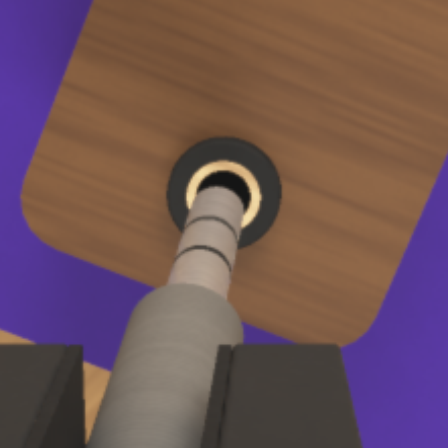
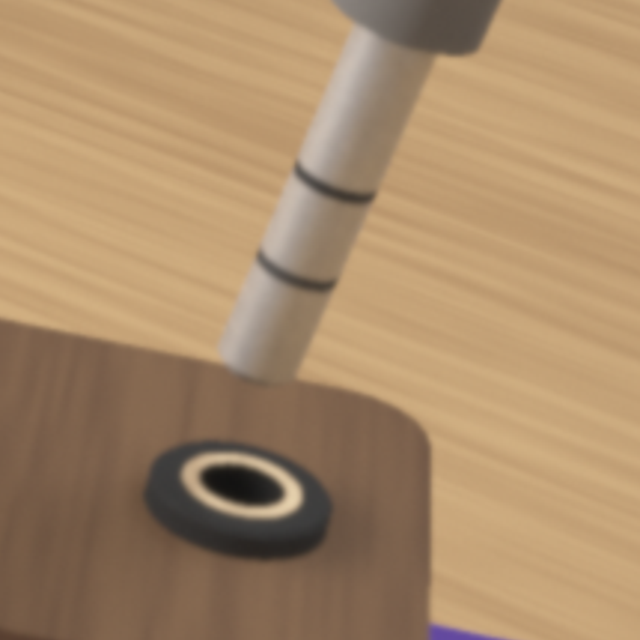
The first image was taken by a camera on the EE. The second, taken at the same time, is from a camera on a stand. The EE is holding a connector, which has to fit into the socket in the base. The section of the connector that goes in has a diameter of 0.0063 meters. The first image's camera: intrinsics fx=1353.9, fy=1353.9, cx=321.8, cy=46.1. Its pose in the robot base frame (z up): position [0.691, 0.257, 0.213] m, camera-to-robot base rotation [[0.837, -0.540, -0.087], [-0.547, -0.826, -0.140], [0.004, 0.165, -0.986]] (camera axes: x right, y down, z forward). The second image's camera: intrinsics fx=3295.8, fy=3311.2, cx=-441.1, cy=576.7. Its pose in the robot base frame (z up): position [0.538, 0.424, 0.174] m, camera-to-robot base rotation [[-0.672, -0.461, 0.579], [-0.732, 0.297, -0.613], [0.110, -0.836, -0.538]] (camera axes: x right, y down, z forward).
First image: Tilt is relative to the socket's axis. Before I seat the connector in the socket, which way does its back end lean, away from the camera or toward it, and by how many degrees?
Away from the camera, by 8 degrees.

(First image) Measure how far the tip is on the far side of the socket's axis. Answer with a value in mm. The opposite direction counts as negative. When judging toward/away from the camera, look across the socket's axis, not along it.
-1.5

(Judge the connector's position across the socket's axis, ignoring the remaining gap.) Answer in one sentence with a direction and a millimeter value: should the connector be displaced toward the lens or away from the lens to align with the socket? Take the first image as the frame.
It should be displaced 1.5 mm away from the lens.

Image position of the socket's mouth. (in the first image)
x=223, y=196

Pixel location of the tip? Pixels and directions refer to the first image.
x=218, y=208

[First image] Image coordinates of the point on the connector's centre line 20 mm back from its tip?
x=197, y=287

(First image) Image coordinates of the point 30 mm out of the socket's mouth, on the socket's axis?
x=203, y=275

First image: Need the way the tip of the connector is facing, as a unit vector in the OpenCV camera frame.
[0.03, -0.30, 0.95]

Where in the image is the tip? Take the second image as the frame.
x=252, y=370

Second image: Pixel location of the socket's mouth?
x=241, y=485

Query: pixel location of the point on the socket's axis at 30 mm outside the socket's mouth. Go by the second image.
x=332, y=136

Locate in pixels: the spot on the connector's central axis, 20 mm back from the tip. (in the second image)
x=352, y=141

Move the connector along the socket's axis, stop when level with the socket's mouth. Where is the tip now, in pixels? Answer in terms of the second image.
x=223, y=484

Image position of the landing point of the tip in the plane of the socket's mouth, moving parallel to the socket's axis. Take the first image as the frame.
x=223, y=185
